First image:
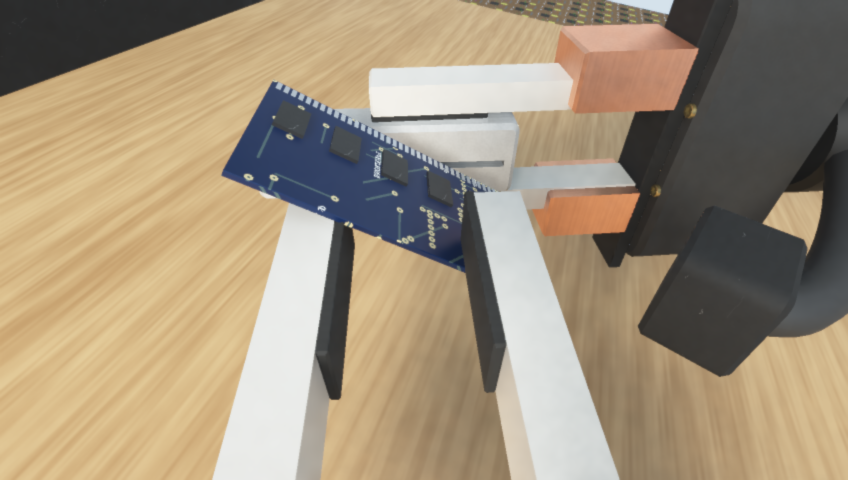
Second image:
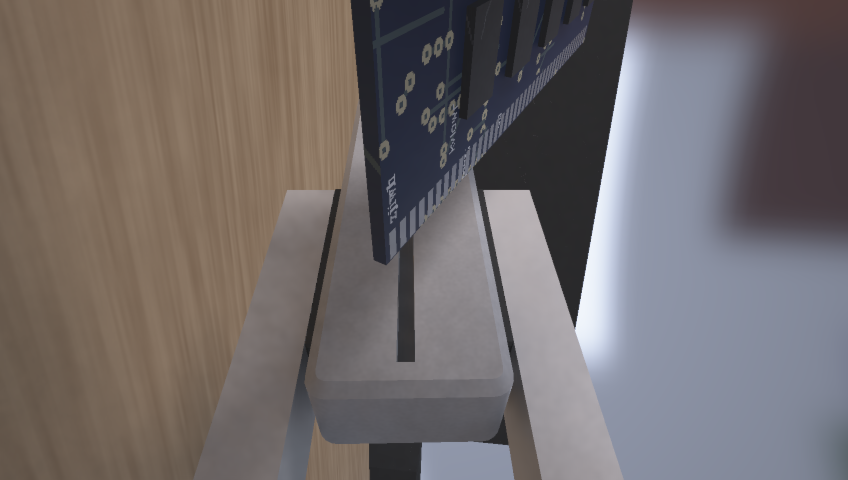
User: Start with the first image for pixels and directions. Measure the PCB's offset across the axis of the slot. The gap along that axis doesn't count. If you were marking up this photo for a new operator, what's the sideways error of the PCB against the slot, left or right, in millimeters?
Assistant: Right, 7.2 mm
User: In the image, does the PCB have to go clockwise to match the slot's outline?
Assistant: No.
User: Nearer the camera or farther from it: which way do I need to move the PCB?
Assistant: Farther from it.
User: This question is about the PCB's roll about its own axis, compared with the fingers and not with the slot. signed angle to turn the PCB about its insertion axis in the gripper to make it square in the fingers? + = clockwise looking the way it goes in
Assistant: -31°
